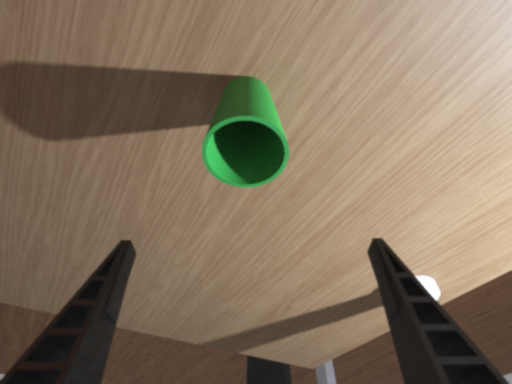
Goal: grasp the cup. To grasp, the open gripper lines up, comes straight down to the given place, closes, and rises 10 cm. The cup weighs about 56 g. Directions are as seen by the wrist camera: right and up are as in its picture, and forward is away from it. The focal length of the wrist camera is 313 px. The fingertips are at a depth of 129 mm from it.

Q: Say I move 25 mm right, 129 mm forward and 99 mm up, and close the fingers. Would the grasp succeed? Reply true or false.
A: false

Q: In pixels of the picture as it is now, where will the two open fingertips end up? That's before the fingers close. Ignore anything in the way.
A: (225, 99) and (342, 99)
